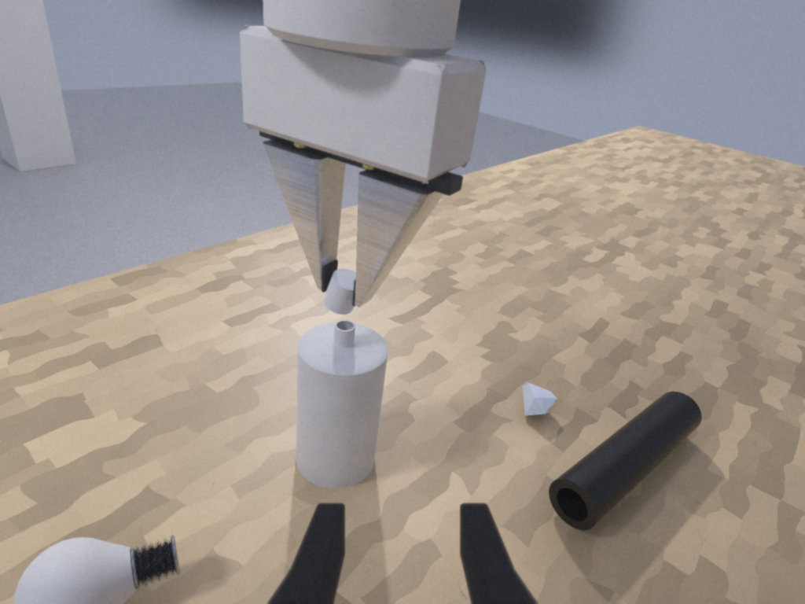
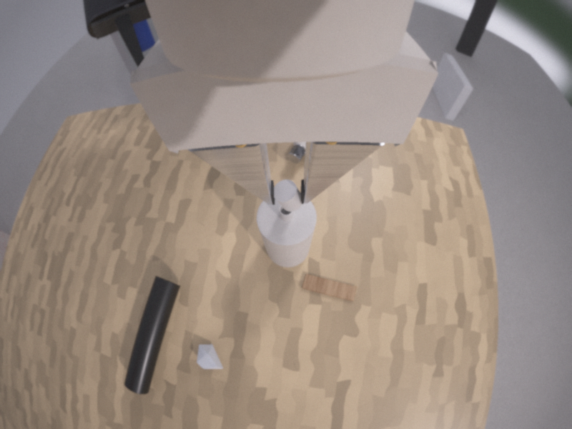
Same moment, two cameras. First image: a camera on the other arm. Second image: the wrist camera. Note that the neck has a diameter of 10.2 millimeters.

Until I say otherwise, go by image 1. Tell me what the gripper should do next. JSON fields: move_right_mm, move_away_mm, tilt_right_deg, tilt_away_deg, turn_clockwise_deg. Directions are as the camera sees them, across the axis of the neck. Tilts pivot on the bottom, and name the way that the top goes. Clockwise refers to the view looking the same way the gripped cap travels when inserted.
{"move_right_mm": 3.9, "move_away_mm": -2.0, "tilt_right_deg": -15, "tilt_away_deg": 9, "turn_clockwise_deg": 0}
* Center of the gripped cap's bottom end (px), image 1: [338, 303]
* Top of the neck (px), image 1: [345, 325]
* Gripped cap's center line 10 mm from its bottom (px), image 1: [344, 288]
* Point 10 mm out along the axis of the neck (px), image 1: [346, 308]
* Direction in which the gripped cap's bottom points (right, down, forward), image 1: [-0.37, 0.72, 0.59]
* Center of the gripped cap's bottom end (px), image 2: [292, 201]
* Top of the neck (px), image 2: [286, 209]
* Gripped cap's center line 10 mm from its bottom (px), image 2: [287, 194]
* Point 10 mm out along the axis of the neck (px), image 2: [285, 202]
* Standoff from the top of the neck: 10.9 mm
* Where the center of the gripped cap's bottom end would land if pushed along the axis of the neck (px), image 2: [292, 208]
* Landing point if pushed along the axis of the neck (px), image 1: [337, 322]
